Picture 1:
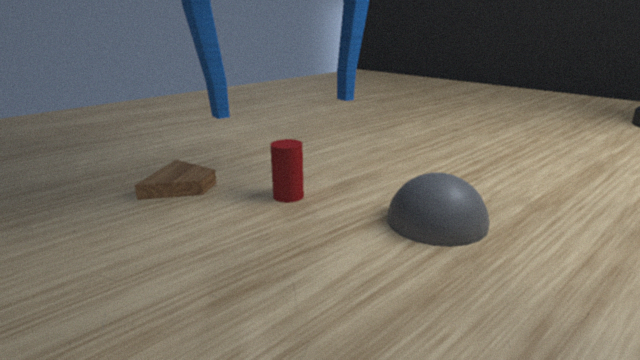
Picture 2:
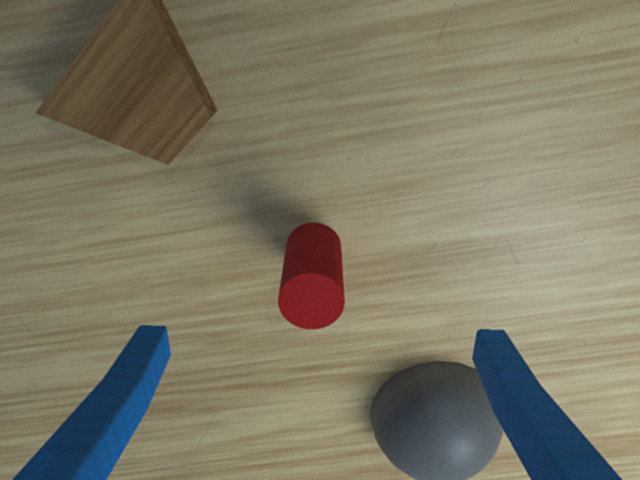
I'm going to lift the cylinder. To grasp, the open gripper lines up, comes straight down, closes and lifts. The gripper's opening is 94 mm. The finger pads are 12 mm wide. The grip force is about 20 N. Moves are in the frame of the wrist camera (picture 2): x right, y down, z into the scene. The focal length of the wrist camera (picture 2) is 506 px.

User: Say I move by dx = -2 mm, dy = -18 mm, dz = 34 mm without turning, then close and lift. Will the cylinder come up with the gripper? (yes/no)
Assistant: yes
